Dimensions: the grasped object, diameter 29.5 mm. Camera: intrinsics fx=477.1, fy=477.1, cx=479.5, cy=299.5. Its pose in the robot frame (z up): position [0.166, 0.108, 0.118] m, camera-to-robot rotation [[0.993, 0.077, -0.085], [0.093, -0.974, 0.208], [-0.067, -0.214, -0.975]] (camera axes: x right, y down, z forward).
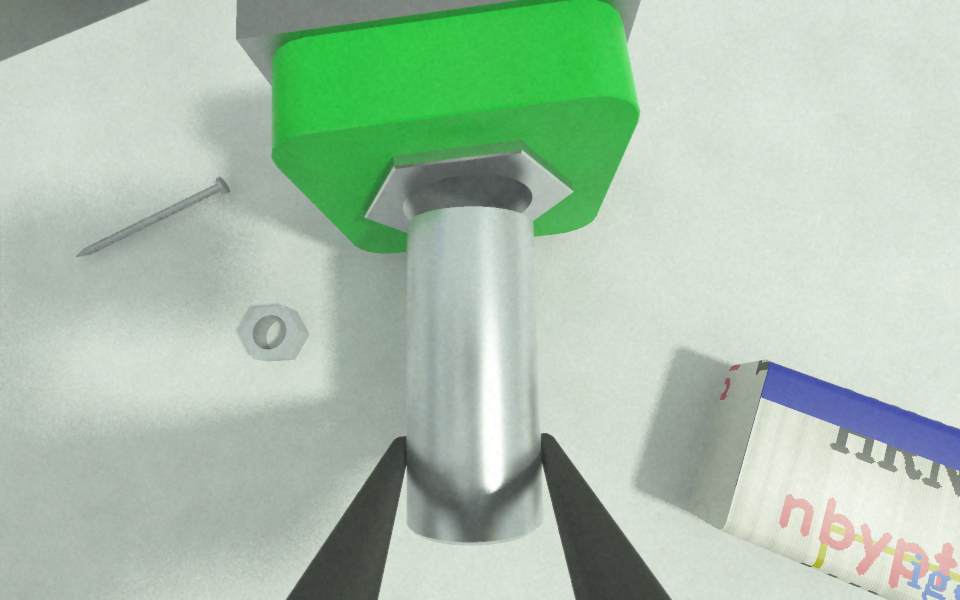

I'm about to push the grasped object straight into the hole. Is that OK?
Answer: No. Tilt the grasped object's back end 5° right and 5° to the near side, pivoting on its tip. Then guide it straight in.
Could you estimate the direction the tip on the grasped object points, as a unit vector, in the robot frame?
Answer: [-0.11, 0.99, 0.08]
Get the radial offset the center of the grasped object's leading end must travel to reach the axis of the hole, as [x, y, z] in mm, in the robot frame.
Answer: [0.0, 0.0, 0.0]
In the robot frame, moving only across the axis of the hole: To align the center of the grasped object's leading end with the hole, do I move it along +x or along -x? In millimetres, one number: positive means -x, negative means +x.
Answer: 0
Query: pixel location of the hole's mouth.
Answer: [468, 205]
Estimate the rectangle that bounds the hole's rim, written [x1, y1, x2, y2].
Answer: [403, 174, 532, 230]
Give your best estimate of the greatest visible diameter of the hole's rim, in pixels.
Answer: 130
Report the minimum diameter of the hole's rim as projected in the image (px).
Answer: 54
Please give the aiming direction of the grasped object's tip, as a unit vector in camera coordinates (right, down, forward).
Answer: [-0.02, -0.99, 0.13]
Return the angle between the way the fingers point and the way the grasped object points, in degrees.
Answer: 70
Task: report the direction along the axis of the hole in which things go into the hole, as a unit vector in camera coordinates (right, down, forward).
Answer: [-0.10, -0.97, 0.22]
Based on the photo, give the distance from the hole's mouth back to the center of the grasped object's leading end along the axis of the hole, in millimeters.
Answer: 5
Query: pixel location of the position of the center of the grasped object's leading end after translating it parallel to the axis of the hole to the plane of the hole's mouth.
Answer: [468, 205]
